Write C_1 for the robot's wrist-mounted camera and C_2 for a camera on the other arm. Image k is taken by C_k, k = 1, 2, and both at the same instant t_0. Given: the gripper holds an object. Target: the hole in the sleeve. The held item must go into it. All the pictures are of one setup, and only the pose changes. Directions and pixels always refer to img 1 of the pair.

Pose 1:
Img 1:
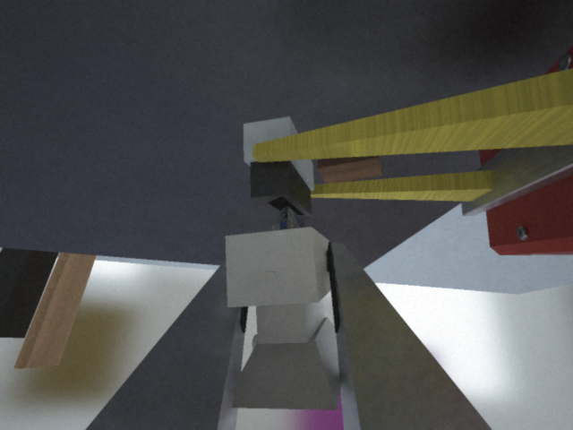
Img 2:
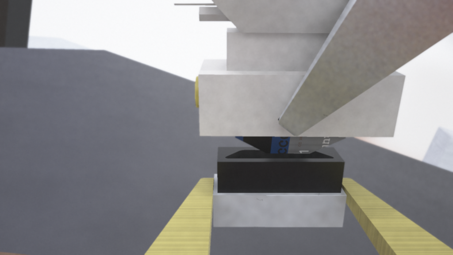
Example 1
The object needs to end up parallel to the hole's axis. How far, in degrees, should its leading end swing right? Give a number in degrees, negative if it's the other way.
2
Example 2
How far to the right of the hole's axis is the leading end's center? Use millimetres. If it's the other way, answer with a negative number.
1

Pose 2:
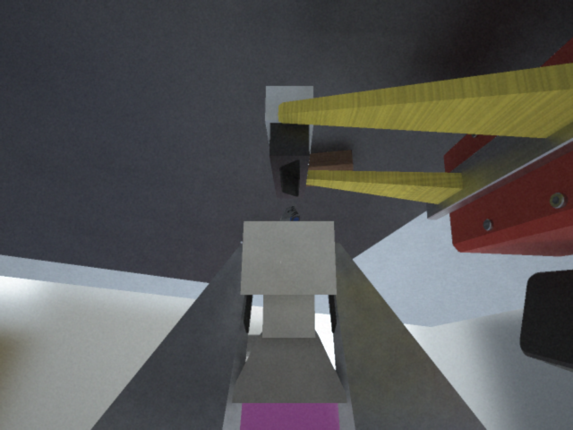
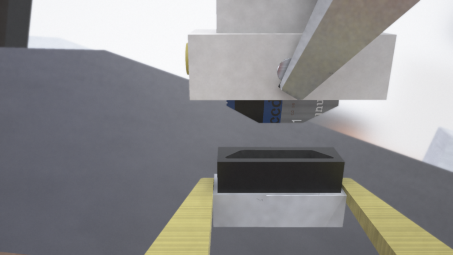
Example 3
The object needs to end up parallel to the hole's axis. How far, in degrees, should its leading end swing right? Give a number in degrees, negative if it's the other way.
0
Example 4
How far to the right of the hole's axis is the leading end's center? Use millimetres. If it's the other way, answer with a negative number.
0

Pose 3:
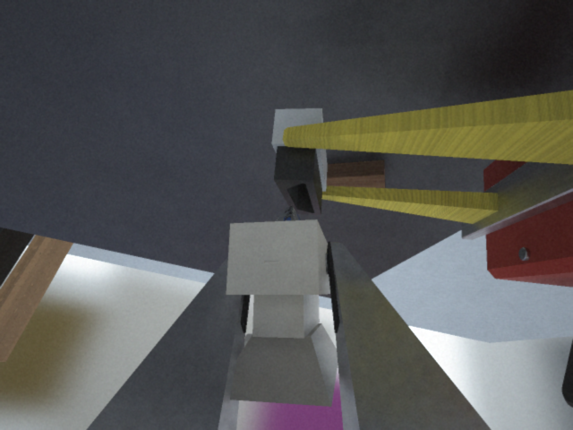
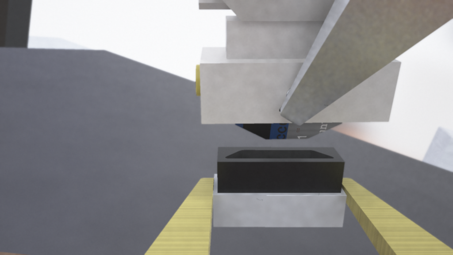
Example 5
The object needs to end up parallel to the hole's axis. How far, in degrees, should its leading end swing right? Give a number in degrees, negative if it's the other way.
5
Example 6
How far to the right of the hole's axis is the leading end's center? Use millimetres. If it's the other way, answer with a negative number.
-3

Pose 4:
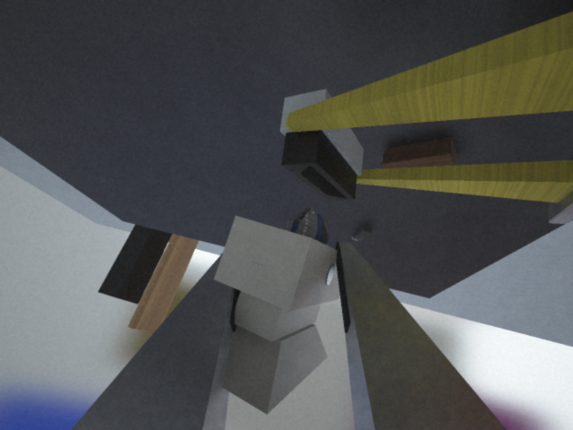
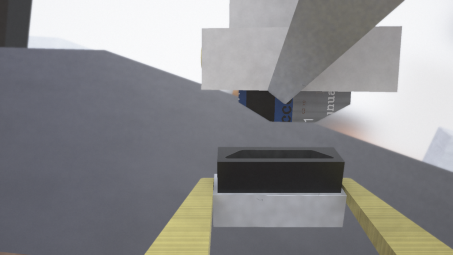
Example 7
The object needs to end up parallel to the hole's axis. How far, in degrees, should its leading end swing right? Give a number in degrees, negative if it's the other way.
-11
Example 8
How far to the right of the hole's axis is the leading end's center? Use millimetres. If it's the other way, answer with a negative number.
-2
